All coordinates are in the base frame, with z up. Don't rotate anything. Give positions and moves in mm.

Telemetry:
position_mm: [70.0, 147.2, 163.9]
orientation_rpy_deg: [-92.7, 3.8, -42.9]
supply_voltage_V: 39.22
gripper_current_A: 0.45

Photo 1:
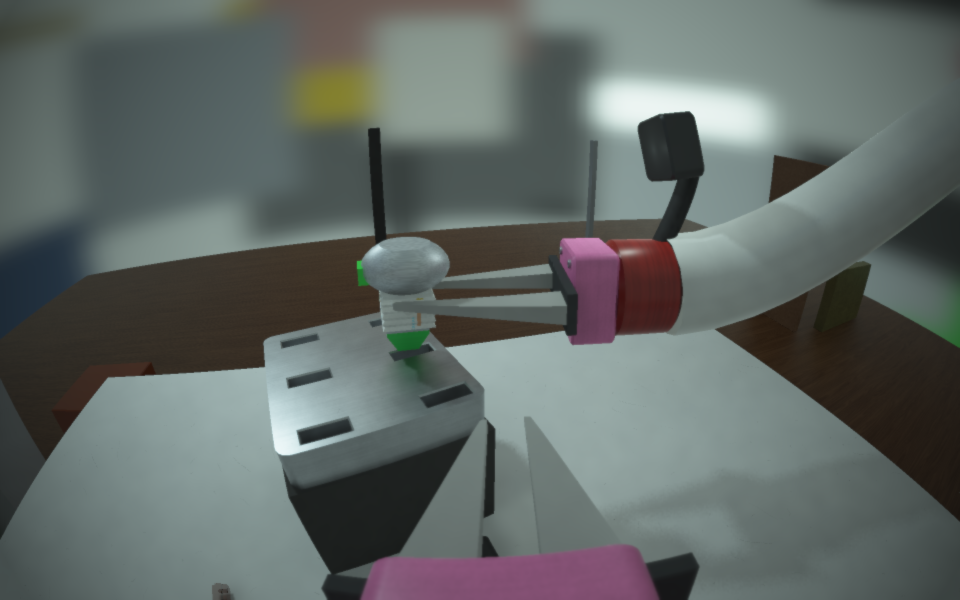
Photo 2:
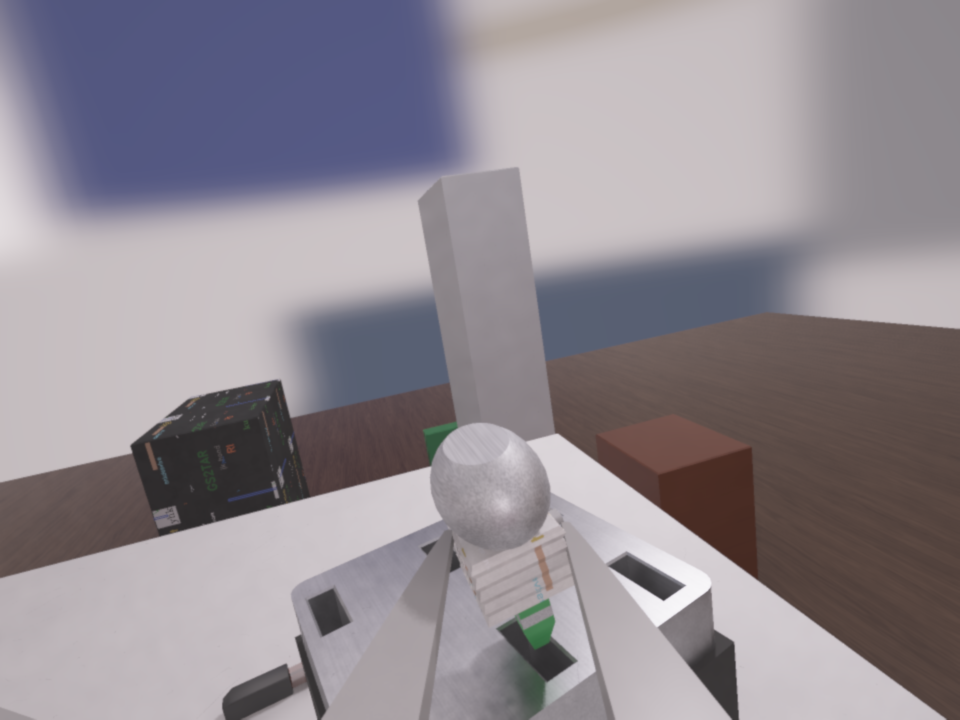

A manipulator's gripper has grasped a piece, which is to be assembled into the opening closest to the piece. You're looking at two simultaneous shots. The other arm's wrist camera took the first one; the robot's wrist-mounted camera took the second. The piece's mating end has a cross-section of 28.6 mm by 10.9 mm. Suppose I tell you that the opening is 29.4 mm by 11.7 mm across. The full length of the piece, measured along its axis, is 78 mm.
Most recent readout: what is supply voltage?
39.22 V
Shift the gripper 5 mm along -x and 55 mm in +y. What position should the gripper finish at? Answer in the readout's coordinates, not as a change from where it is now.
[65.0, 202.2, 163.9]
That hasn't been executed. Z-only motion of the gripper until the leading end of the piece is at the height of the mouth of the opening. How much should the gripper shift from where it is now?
[0.0, 0.0, -2.6]
